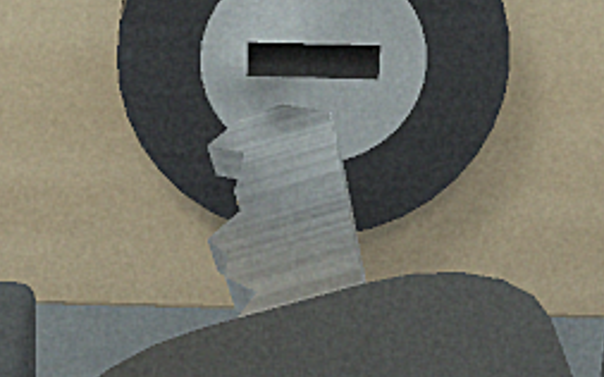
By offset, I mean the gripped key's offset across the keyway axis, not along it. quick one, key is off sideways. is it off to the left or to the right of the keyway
to the left

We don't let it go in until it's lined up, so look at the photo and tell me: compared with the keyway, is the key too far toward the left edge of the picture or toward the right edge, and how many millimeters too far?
Toward the left edge, 3.1 mm

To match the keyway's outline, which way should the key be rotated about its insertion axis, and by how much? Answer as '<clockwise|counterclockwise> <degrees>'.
clockwise 18.3

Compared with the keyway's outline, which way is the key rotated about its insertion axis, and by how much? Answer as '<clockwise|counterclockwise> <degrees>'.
counterclockwise 18.3

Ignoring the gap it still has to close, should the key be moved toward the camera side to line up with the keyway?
Yes

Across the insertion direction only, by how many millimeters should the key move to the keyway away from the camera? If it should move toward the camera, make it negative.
-2.5 mm
